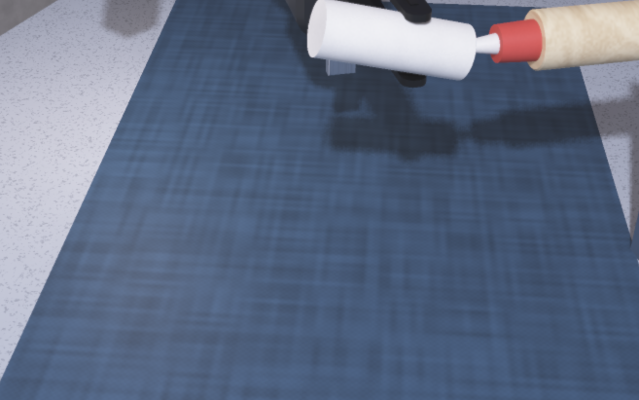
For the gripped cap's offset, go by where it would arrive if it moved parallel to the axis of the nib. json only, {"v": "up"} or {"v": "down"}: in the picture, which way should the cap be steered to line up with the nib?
{"v": "up"}
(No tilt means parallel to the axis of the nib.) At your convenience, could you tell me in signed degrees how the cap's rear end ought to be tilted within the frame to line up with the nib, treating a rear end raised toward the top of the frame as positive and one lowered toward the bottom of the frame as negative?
-14°
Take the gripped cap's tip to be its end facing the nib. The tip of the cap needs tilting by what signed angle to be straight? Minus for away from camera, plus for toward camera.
+6°
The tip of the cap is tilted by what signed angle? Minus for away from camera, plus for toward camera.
-6°
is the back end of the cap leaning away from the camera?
no
